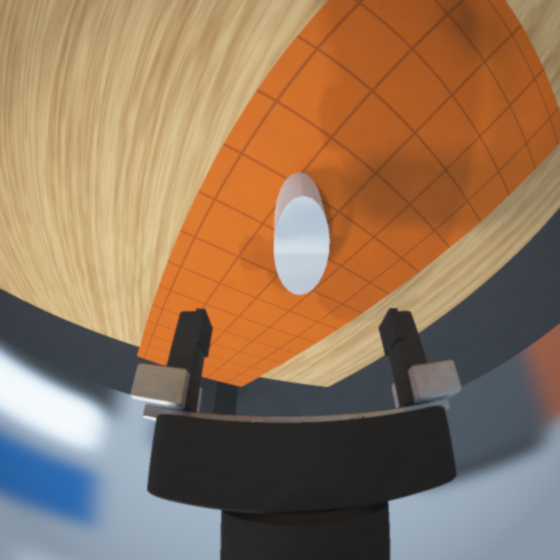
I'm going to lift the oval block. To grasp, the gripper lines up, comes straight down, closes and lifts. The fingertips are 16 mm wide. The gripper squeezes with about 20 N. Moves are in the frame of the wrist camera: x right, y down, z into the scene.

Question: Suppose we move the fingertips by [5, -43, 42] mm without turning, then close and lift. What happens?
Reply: The fingers miss it, and close on air.

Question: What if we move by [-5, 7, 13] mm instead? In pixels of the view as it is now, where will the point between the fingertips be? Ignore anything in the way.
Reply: [288, 329]

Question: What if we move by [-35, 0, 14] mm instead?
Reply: [234, 315]
